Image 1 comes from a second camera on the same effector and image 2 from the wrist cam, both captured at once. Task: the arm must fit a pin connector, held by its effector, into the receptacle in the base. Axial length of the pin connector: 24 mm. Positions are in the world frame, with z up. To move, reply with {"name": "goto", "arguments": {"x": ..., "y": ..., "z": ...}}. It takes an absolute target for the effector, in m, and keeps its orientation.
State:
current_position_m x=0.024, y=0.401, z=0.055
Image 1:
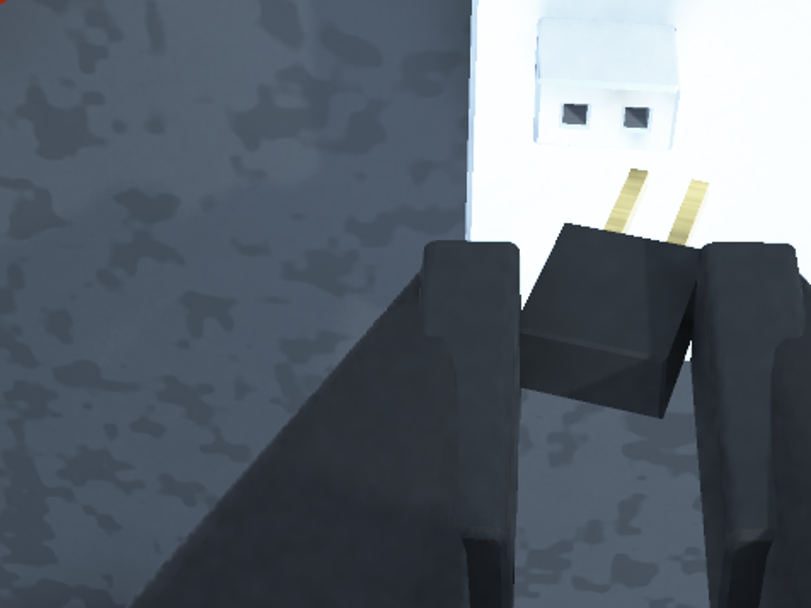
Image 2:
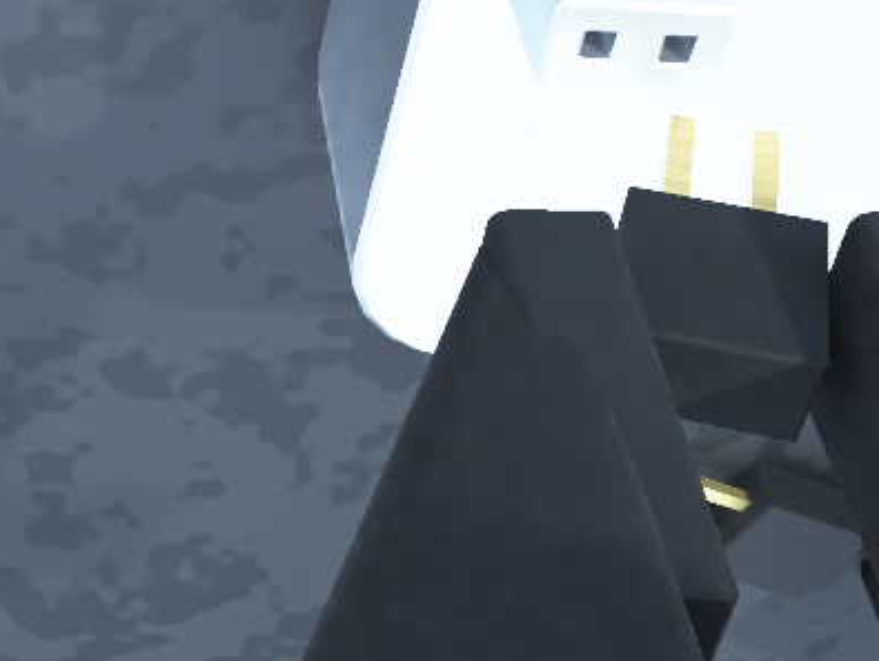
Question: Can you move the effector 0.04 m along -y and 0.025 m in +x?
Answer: {"name": "goto", "arguments": {"x": 0.049, "y": 0.361, "z": 0.055}}
